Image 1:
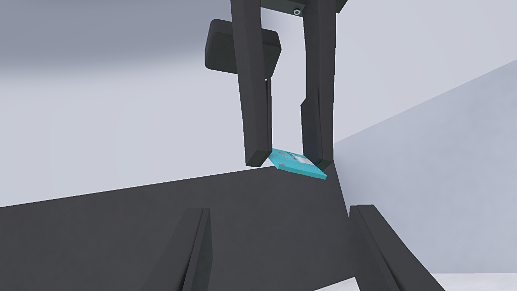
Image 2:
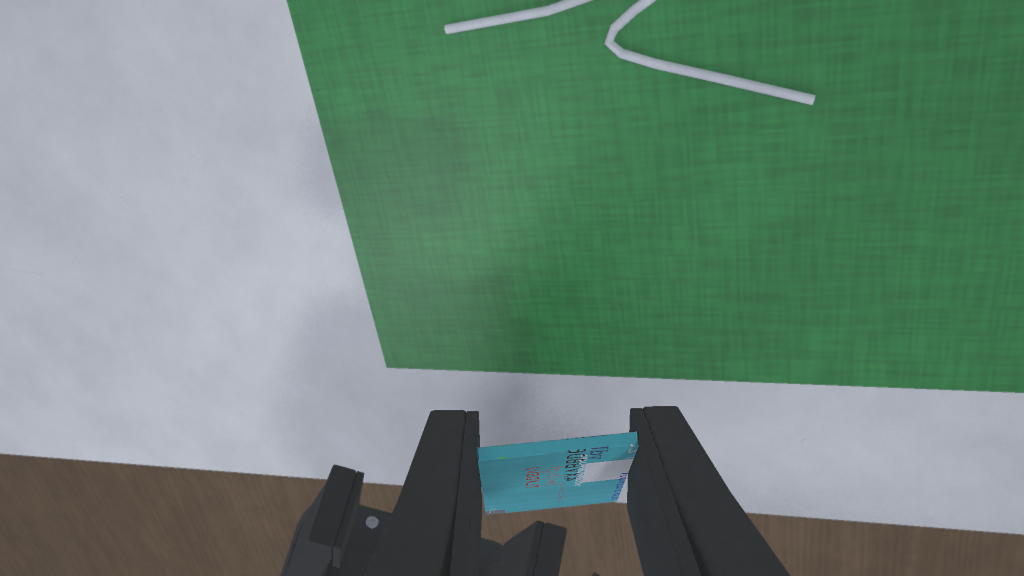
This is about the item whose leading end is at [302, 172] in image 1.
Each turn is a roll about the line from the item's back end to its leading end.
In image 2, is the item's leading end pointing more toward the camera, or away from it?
Away

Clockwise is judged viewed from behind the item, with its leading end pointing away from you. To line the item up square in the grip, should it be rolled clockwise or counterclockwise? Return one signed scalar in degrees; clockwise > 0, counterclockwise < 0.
5

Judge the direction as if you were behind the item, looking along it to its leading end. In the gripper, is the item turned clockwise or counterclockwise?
Counterclockwise

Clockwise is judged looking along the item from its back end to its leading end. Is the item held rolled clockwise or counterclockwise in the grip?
Counterclockwise
